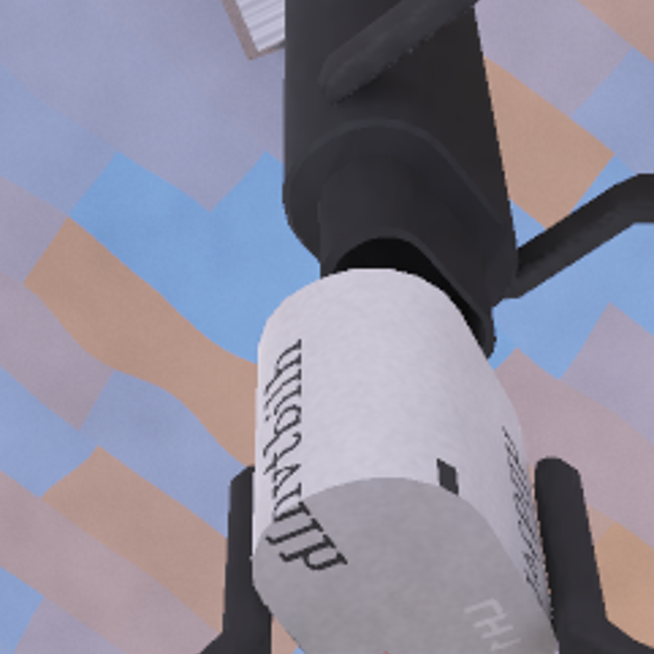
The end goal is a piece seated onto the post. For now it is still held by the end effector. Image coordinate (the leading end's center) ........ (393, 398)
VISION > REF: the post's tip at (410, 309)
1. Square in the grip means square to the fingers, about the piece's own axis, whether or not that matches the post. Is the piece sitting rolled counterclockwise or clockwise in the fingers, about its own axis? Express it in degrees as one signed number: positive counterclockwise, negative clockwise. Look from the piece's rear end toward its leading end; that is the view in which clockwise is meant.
26
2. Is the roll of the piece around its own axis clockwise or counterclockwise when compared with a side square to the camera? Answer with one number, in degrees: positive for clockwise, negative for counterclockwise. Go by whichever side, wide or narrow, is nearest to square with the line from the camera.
-23
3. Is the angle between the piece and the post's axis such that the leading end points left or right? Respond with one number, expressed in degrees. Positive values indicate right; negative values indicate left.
0
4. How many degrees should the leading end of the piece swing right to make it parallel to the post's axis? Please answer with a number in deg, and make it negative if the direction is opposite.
0
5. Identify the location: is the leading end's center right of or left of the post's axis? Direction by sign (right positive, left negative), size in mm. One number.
-2
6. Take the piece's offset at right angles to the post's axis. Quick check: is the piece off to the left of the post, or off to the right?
It's off to the left.
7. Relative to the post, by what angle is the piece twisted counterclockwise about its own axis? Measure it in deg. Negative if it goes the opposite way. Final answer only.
-10
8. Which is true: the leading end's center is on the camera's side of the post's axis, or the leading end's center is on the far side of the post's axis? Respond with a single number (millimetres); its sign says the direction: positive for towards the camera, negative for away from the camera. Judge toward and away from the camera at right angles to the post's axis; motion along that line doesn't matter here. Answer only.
9
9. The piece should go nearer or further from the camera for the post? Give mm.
Further, 9 mm.
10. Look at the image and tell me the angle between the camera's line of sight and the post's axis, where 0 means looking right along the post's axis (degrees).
37 deg
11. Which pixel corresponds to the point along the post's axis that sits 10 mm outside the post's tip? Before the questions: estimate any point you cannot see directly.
(415, 371)
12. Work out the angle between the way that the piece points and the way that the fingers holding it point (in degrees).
1 deg
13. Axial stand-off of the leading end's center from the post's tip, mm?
25 mm
